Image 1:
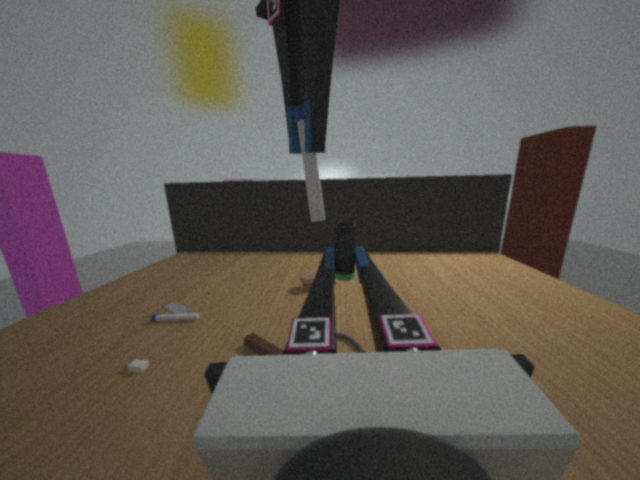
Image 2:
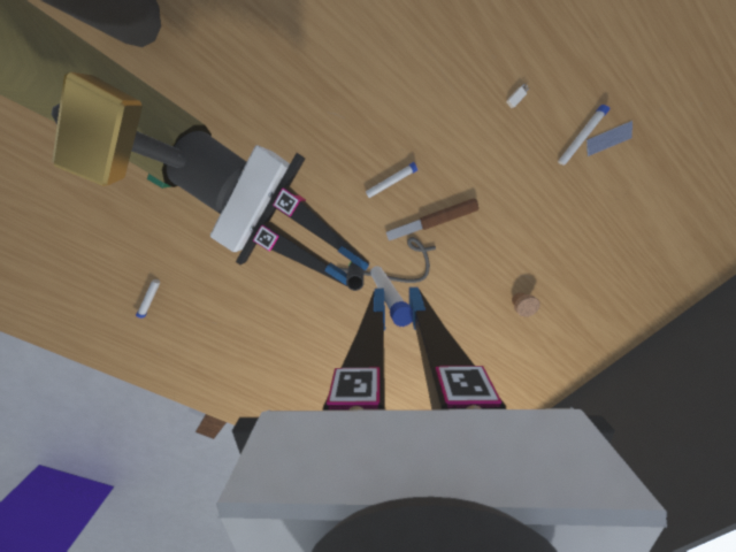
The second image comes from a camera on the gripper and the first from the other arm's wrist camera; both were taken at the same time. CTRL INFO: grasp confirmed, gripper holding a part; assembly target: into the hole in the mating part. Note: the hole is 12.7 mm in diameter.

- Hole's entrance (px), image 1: (344, 224)
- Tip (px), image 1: (318, 220)
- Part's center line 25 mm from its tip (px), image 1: (313, 186)
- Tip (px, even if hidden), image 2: (376, 271)
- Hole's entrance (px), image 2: (355, 282)
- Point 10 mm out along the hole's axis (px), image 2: (354, 287)
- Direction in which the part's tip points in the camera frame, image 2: [-0.17, -0.36, 0.92]
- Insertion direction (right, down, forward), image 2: [-0.02, -0.39, 0.92]
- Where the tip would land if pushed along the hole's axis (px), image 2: (376, 271)
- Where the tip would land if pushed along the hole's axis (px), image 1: (318, 222)
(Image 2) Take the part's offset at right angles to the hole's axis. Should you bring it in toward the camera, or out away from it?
Out away from it
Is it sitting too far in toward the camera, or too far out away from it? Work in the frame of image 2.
Too far in toward the camera
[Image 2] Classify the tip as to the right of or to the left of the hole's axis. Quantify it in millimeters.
18.3 mm right
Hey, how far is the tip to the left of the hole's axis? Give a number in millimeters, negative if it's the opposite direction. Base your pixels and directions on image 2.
-18.3
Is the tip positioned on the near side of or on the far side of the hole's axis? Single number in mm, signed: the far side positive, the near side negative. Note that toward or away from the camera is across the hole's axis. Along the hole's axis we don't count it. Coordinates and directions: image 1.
8.6
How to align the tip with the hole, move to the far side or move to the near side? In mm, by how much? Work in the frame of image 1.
8.6 mm to the near side
